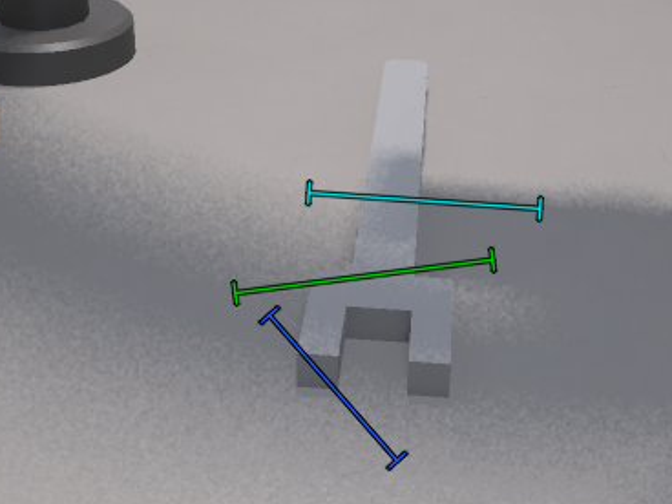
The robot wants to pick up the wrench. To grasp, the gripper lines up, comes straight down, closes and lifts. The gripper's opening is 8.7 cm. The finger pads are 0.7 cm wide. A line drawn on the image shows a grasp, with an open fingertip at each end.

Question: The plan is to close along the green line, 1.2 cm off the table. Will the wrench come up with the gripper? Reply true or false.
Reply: false
